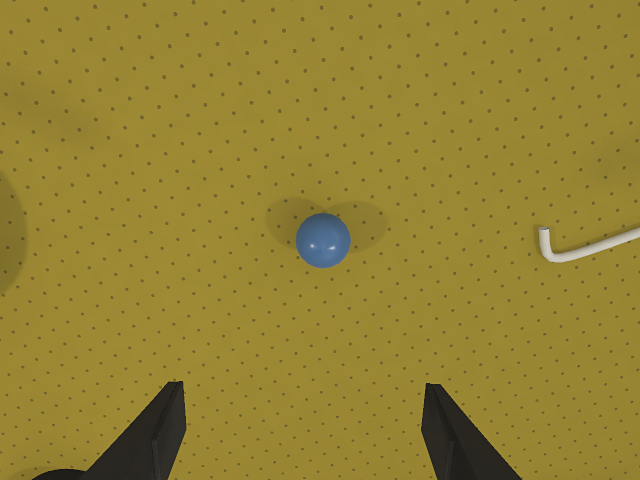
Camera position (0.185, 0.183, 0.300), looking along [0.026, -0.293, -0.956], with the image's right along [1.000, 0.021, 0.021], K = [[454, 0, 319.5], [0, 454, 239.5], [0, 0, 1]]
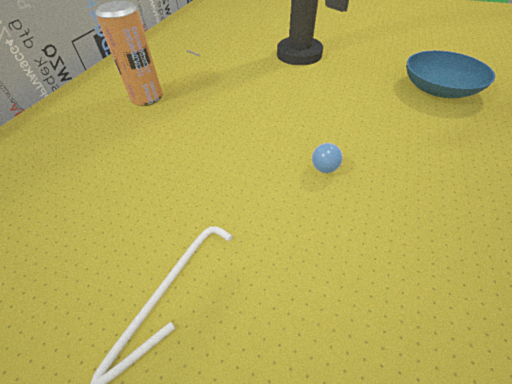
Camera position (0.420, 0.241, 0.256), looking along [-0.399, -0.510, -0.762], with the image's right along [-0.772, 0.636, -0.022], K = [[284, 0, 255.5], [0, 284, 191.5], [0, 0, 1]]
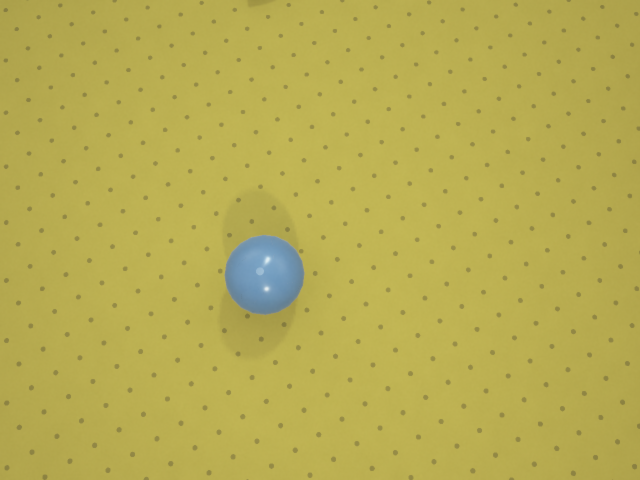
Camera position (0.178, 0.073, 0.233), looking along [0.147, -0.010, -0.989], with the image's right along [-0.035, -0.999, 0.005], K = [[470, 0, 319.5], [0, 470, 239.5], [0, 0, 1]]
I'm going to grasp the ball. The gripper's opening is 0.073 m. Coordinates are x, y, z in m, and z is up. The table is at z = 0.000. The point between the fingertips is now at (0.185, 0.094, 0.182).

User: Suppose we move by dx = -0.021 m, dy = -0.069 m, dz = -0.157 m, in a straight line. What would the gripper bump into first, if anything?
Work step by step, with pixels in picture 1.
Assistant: Path of the gripper's tip: (304, 405) to (275, 343)
Height above the table: 0.182 m to 0.025 m
Nothing is in the way.
Answer: Nothing

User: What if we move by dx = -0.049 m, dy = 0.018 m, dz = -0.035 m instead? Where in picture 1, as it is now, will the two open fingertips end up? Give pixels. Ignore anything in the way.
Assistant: (72, 301) and (273, 303)

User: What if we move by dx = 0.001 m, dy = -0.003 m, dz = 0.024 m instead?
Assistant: (166, 472) and (448, 473)

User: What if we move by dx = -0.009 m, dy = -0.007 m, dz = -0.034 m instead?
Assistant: (186, 364) and (377, 366)
